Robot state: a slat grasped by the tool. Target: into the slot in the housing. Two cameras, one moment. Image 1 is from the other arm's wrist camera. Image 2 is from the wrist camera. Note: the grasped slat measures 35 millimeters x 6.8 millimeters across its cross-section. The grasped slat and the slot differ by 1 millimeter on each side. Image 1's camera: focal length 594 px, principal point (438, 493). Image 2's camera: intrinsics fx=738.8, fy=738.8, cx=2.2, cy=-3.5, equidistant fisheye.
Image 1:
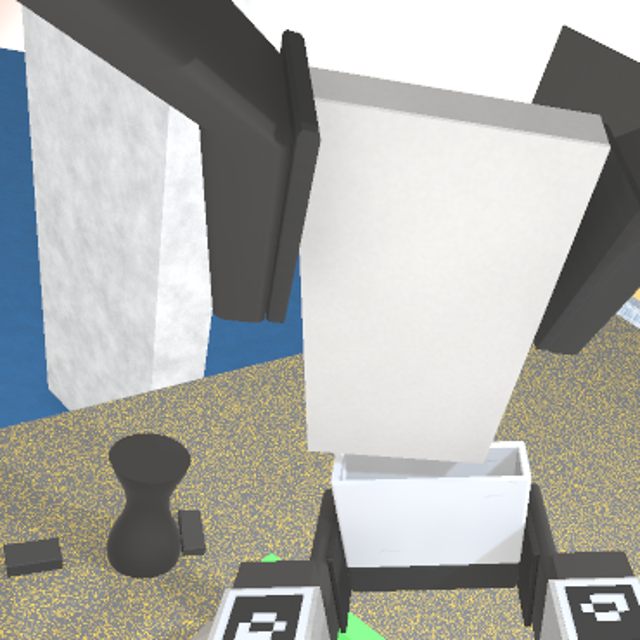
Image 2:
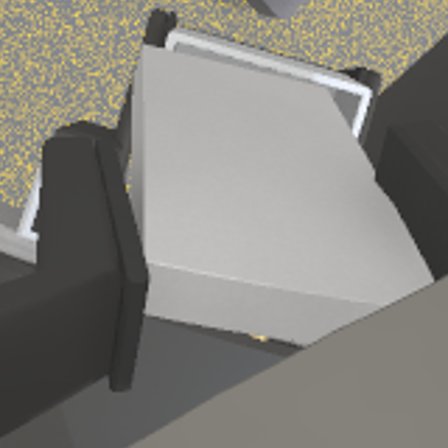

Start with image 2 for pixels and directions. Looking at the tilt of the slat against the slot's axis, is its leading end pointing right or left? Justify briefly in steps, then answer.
Leading end at (231, 83)
50 mm back along its center line: (277, 241)
If it were straight, that would be at (243, 133)
The difference has a component of 41.6 px right
At about 8.54 px/mm, that's 41.6 / 8.54 = 4.9 mm
Its back end leans asin(4.9 / 50) = 6° that way, so its leading end points left
Answer: Left
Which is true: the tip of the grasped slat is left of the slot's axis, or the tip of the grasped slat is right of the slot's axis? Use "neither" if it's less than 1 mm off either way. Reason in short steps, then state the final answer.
Leading end at (231, 83), slot at (263, 91)
Gap along the axis ≈ 4.8 mm
Pushed straight in, it lands at (230, 80)
Its miss has a component of 33.3 px left
Scale that way ≈ 5.32 px/mm
Offset = 33.3 / 5.32 = 6.3 mm
Answer: Left
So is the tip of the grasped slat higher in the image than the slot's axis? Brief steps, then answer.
Leading end at (231, 83), slot at (263, 91)
Gap along the axis ≈ 4.8 mm
Pushed straight in, it lands at (230, 80)
Its miss has a component of 11.5 px up in the image
Scale that way ≈ 5.38 px/mm
Offset = 11.5 / 5.38 = 2.1 mm
Answer: Yes
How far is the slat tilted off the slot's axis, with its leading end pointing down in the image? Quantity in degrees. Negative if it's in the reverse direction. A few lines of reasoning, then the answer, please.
Leading end at (231, 83)
50 mm back along its center line: (277, 241)
If it were straight, that would be at (243, 133)
The difference has a component of 112.3 px down in the image
At about 8.39 px/mm, that's 112.3 / 8.39 = 13.4 mm
Its back end leans asin(13.4 / 50) = 16° that way, so its leading end points up in the image
Answer: -16
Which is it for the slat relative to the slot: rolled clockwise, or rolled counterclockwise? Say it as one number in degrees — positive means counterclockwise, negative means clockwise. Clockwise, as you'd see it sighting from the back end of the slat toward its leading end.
1
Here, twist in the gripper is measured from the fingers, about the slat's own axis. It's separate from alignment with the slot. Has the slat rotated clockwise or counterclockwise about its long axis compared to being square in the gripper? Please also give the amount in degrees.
Clockwise, 11 degrees
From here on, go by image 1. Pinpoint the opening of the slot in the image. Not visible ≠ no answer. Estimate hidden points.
(430, 462)
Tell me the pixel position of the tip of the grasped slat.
(397, 444)
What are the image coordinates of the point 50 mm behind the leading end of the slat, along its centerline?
(437, 220)
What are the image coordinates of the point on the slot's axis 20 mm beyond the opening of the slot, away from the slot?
(428, 381)
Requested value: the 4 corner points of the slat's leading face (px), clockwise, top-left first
(310, 424), (481, 437), (483, 464), (307, 451)
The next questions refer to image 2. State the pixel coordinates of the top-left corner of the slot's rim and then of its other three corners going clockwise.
(175, 41), (362, 95), (347, 141), (162, 86)
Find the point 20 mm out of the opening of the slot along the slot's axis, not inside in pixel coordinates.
(272, 107)
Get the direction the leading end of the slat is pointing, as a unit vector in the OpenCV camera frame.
[0.17, -0.27, 0.95]
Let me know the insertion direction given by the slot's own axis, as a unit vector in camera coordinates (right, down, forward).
[0.27, 0.00, 0.96]
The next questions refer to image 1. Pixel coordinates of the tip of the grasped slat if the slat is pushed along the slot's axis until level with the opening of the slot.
(399, 462)
